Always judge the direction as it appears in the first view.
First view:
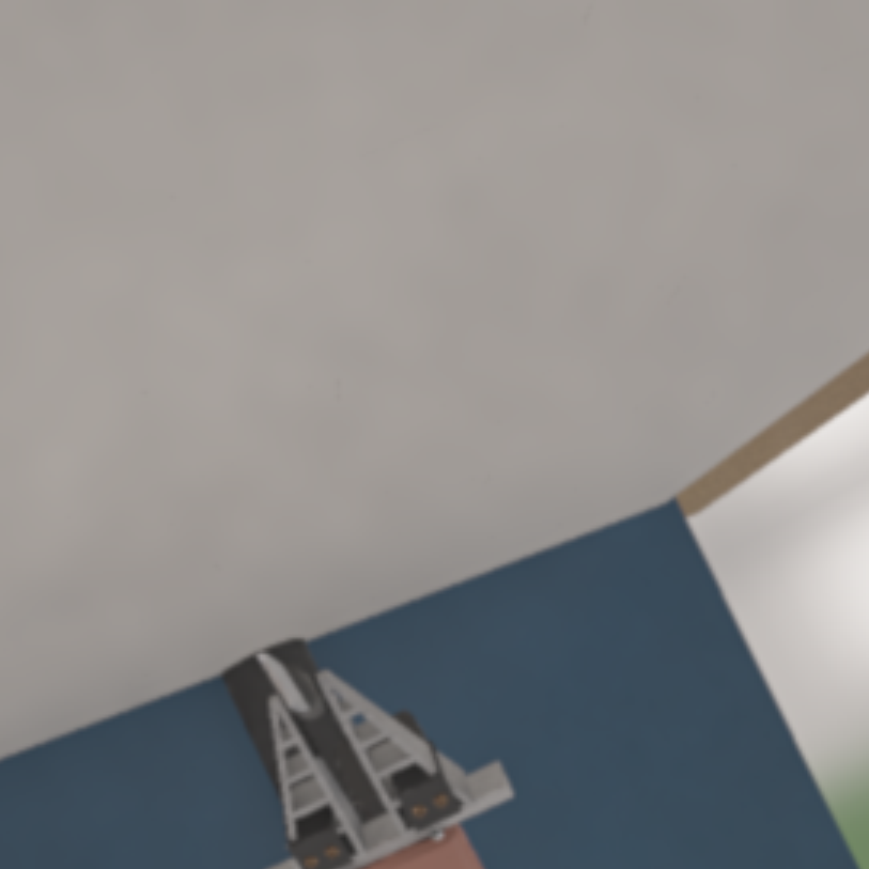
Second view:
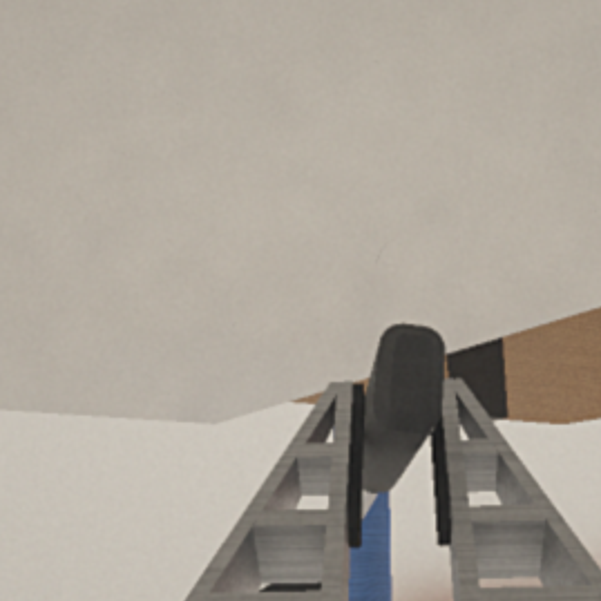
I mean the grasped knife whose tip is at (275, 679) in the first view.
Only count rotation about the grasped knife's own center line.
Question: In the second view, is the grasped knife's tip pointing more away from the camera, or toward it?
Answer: Away
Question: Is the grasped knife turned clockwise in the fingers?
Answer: No
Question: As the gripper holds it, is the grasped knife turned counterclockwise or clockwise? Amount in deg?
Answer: 7° counterclockwise
